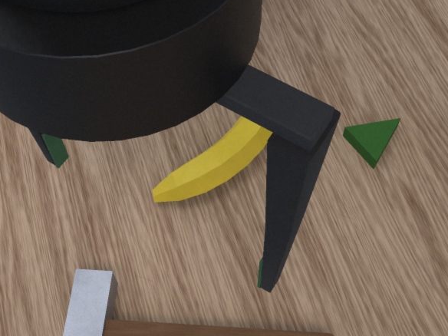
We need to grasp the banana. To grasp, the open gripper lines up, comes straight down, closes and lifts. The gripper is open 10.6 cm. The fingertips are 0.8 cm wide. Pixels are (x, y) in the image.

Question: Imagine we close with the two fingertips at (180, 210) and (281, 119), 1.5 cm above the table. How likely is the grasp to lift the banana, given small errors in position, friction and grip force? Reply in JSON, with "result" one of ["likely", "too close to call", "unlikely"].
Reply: {"result": "unlikely"}
